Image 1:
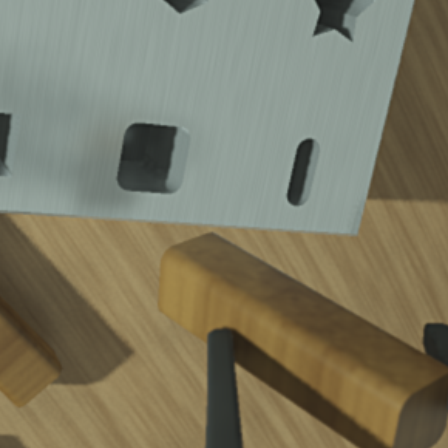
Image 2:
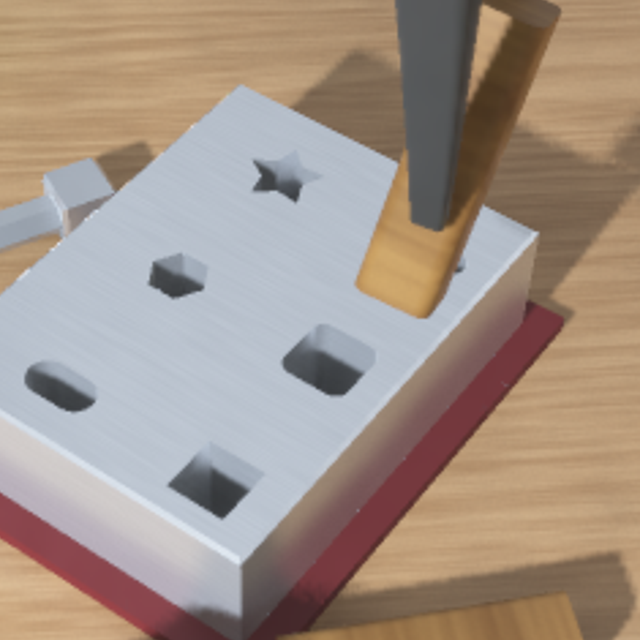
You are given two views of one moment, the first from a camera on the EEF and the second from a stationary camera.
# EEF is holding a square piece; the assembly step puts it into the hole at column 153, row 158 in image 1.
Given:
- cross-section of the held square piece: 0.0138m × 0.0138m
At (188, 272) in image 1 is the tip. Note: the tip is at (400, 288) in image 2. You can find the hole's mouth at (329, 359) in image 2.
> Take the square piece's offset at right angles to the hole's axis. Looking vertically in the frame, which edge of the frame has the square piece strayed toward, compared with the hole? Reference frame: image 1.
The bottom edge

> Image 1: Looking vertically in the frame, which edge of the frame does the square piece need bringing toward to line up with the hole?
The top edge

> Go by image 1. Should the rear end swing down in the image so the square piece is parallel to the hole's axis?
no

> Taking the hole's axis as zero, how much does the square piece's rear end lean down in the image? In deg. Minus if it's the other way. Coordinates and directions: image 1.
8

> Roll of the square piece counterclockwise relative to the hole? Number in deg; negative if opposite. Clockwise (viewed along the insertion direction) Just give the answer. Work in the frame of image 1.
11
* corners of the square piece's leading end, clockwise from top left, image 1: (161, 249), (219, 228), (213, 293), (157, 317)
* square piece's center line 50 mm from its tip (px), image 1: (412, 414)
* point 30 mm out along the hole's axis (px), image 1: (208, 205)
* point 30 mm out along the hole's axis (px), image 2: (336, 243)
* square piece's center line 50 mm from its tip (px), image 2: (508, 13)
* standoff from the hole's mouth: 27.7 mm
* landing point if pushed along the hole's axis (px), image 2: (389, 394)
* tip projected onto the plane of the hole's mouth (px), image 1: (141, 221)

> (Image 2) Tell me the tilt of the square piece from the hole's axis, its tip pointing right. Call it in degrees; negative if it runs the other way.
-14

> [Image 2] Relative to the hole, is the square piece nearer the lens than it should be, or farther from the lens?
Nearer

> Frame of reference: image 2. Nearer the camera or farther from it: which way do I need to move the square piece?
Farther from it.

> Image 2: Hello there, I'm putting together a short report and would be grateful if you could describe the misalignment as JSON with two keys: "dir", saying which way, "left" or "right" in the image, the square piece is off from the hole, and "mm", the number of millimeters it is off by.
{"dir": "right", "mm": 11.4}
